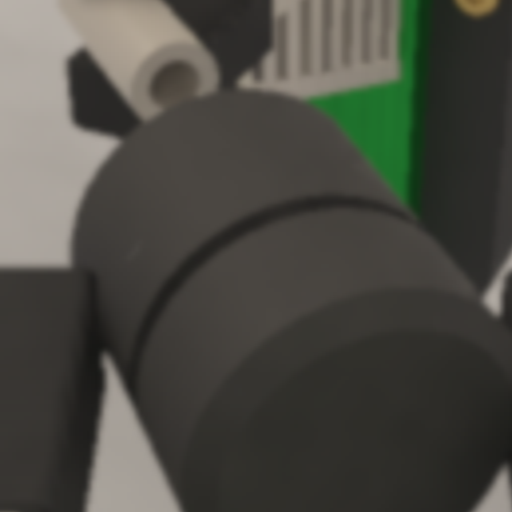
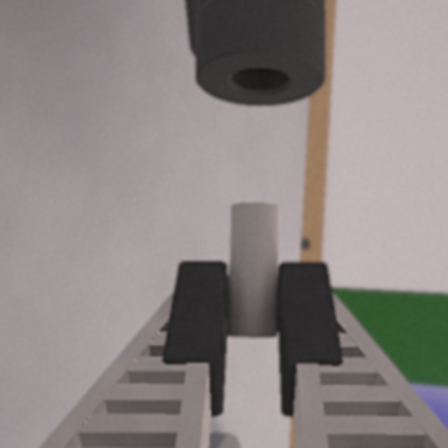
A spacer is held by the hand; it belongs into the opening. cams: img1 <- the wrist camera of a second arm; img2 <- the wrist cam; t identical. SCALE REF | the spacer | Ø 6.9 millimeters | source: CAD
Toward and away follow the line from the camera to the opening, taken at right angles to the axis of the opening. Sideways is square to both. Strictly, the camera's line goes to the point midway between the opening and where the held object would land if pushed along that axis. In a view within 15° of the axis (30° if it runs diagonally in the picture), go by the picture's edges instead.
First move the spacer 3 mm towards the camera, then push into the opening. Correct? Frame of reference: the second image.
Not yet. That move goes the wrong way. Tilt the spacer's rear end 3 degrees towards the camera, pivoting on its tip. Move the spacer 3 mm away from the camera. Then push it straight in.

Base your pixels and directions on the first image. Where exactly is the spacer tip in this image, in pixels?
(174, 85)

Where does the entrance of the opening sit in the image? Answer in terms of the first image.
(220, 226)

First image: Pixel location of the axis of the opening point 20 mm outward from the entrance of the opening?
(132, 87)

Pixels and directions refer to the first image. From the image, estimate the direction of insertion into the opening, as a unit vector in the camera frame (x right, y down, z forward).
[0.37, 0.52, -0.77]

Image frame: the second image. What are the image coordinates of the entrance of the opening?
(259, 82)

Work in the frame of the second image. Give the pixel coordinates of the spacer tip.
(255, 206)

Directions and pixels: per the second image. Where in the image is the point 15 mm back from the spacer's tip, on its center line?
(252, 312)

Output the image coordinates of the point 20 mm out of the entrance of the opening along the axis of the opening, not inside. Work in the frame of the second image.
(258, 211)

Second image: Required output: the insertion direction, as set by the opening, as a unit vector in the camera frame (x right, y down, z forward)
[0.01, -0.99, 0.13]

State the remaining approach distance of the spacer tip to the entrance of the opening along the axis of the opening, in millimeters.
20 mm

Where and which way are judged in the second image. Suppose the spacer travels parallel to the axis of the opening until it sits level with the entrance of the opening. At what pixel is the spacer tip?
(256, 72)

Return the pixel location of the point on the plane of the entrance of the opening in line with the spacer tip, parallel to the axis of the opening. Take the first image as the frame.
(268, 222)

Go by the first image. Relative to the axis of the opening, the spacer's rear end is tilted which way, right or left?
Left

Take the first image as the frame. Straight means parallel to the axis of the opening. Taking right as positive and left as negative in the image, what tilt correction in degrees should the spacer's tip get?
-3°
